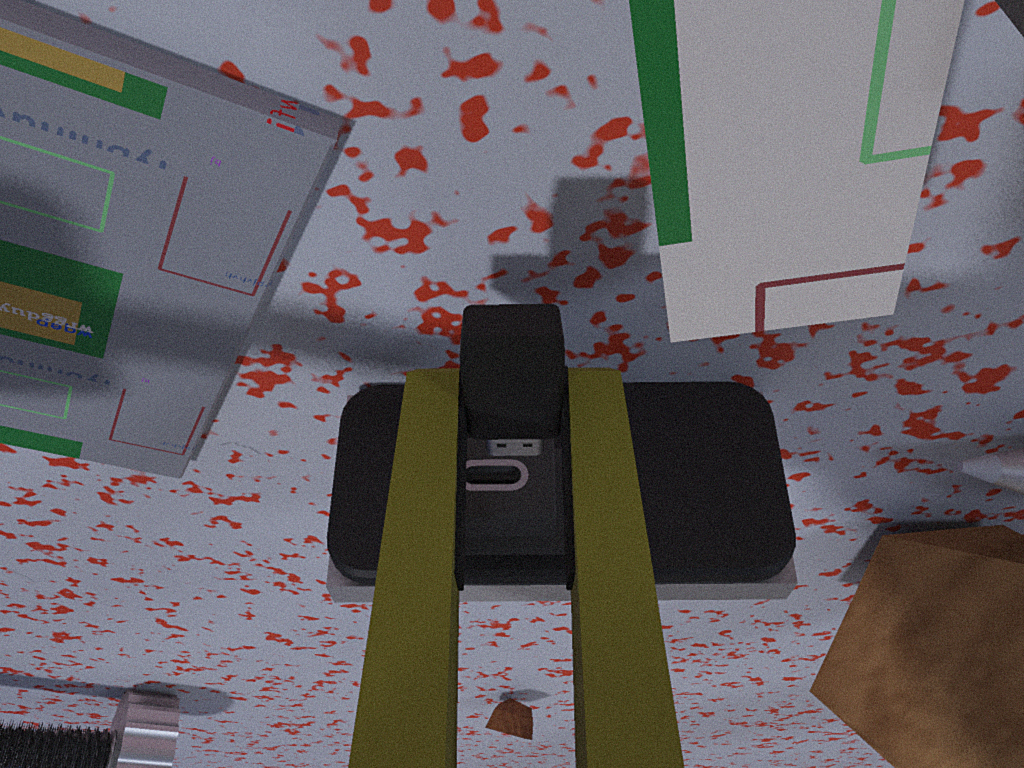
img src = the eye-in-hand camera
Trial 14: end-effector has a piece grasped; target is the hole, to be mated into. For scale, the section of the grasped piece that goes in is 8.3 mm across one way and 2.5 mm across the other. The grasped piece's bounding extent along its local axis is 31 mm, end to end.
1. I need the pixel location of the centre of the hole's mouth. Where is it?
x=492, y=475
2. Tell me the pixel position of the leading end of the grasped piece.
x=514, y=448
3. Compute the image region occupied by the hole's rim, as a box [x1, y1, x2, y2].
[463, 465, 521, 484]
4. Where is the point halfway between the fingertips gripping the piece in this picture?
x=513, y=378
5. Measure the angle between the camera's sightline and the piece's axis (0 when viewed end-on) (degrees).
28.1°
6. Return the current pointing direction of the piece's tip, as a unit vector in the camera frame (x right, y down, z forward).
[0.02, 0.53, 0.85]
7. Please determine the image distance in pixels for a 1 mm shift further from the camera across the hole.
5.7
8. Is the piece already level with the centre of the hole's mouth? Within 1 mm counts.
No
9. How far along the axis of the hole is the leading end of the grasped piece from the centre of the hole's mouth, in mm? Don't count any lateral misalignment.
13.5 mm
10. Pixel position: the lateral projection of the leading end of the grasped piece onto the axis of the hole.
x=489, y=432
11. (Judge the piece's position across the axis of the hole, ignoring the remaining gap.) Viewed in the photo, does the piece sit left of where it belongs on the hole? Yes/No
No
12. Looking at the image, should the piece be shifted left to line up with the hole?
Yes
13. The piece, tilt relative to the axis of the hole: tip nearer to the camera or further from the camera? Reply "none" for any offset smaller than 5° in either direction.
none
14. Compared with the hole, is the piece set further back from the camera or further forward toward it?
Further forward
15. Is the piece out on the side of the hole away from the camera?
No
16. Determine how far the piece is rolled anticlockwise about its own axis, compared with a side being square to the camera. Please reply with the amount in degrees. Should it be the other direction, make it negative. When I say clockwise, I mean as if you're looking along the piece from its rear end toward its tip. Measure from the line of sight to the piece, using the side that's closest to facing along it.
-1.1
